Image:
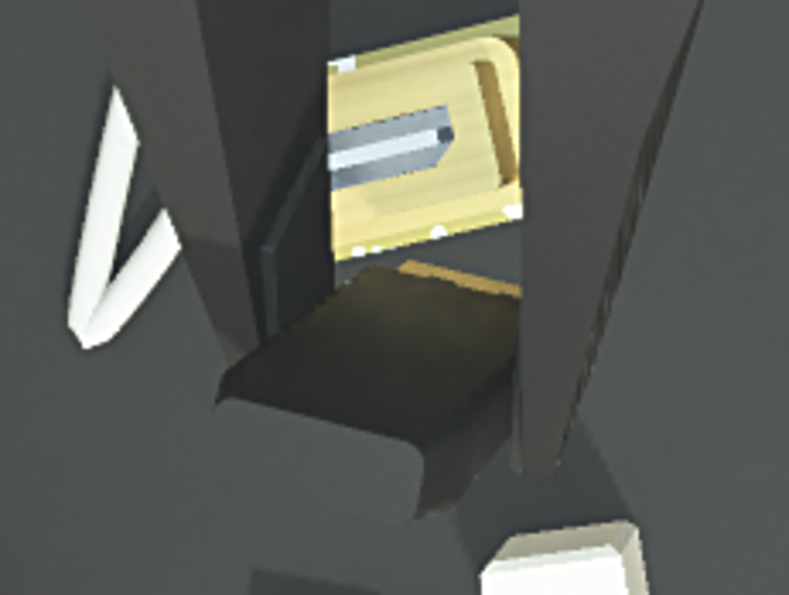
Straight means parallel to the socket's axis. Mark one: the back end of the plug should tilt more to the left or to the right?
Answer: right

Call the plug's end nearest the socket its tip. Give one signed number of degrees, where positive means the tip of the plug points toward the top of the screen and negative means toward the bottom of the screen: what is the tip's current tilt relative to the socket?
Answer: 6.1

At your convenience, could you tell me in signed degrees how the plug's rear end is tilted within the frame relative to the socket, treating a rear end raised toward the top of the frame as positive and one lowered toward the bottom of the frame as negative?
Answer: -6.1°

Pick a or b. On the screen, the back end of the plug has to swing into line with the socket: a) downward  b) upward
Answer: b

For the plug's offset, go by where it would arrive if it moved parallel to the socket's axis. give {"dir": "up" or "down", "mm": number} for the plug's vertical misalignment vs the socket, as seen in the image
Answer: {"dir": "down", "mm": 12.5}

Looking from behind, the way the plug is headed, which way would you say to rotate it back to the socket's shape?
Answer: Counterclockwise.

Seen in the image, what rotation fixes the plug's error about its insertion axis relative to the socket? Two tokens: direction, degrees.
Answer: anticlockwise 25.3

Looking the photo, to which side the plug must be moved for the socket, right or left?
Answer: Left

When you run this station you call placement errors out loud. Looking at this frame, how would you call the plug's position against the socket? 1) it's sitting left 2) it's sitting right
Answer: 2
